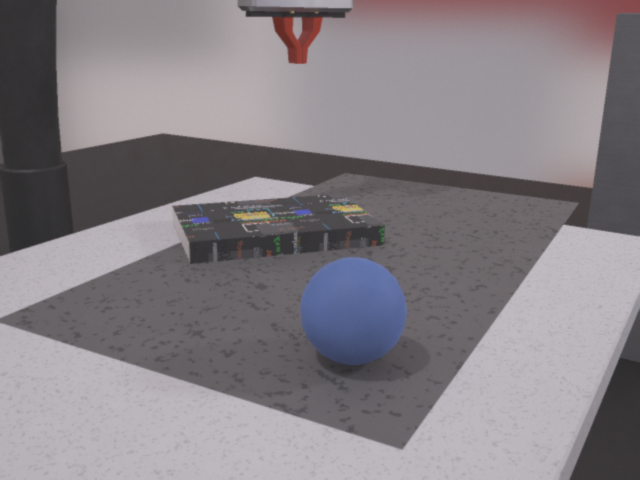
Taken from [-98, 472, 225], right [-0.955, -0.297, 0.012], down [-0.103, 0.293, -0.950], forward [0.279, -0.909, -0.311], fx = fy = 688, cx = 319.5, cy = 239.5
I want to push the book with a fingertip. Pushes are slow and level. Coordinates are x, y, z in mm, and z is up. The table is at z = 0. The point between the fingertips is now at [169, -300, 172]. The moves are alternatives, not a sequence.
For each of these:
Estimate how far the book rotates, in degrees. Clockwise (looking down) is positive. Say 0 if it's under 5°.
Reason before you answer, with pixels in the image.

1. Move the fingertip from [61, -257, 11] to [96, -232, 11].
Center of mass: [274, 224]
Path: [375, 216] to [339, 219]
The line of the push goes through the center of mass.
That leaves almost no lever to turn it.
Answer: 0

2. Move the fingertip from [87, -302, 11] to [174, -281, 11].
Center of mass: [274, 224]
Path: [363, 204] to [288, 202]
Looking along the push, its line passes 94 mm right of the center of mass.
Pushing on the right turns it counterclockwise.
Answer: -28

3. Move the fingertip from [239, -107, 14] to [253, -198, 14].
Center of mass: [274, 224]
Path: [167, 235] to [197, 211]
Looking along the push, its line passes 94 mm left of the center of mass.
Pushing on the left turns it clockwise.
Answer: 21

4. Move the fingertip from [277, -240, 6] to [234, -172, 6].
Center of mass: [274, 224]
Path: [194, 207] to [202, 226]
Looking along the push, its line passes 74 mm right of the center of mass.
Pushing on the right turns it counterclockwise.
Answer: -17

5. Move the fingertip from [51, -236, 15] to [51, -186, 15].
Center of mass: [274, 224]
Path: [380, 218] to [369, 231]
Looking along the push, its line passes 105 mm left of the center of mass.
Pushing on the left turns it clockwise.
Answer: 16

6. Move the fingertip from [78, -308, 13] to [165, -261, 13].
Center of mass: [274, 224]
Path: [371, 202] to [289, 205]
Looking along the push, its line passes 68 mm right of the center of mass.
Pushing on the right turns it counterclockwise.
Answer: -24
